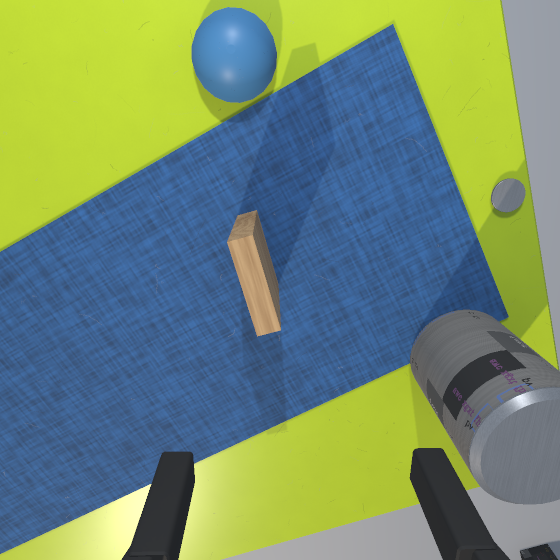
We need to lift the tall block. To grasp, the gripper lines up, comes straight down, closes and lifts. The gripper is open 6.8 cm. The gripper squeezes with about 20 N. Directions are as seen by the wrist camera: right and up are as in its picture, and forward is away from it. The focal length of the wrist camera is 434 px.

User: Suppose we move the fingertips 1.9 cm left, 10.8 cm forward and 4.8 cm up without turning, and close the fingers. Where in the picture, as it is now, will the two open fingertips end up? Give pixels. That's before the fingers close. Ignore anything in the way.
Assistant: [199, 299] and [319, 298]

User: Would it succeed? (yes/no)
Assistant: yes

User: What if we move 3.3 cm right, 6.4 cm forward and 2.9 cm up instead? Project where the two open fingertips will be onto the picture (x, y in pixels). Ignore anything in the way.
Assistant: [293, 344] and [440, 343]

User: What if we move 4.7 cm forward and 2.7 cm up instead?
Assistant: [216, 355] and [377, 353]

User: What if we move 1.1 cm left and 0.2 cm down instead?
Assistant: [159, 471] and [376, 468]

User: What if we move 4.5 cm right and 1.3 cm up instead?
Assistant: [338, 424] and [552, 421]

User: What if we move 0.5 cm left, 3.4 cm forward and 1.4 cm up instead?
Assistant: [199, 394] and [373, 392]

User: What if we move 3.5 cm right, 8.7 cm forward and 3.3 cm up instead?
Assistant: [297, 328] and [428, 327]
